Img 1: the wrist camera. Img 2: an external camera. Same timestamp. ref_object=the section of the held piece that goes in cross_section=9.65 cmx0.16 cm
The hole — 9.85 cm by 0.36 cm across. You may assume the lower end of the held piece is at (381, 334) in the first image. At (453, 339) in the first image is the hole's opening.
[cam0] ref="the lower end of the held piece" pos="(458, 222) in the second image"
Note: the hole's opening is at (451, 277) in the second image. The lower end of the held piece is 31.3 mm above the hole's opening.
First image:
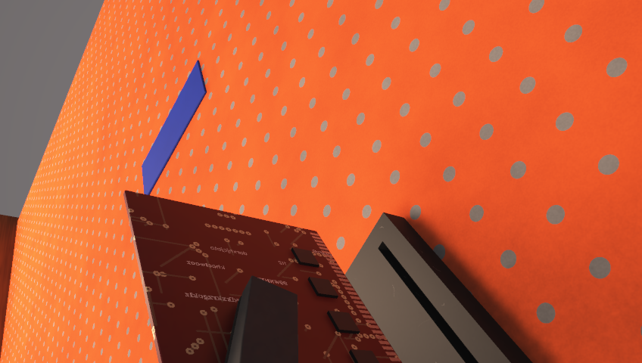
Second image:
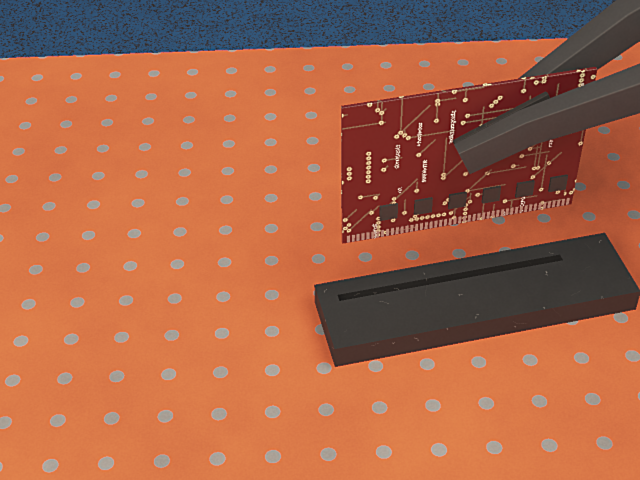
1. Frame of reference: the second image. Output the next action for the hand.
It's lined up and straight, so slide it straight in.
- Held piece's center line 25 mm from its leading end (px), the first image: (309, 327)
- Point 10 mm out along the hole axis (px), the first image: (432, 337)
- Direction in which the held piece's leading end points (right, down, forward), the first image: [0.80, 0.22, 0.56]
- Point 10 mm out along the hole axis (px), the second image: (453, 260)
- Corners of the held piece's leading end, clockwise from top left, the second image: (347, 240), (564, 203), (565, 205), (348, 243)
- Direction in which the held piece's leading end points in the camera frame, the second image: [0.02, 0.72, 0.69]
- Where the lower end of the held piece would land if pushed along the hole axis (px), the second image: (453, 277)
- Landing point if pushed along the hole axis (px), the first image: (455, 340)
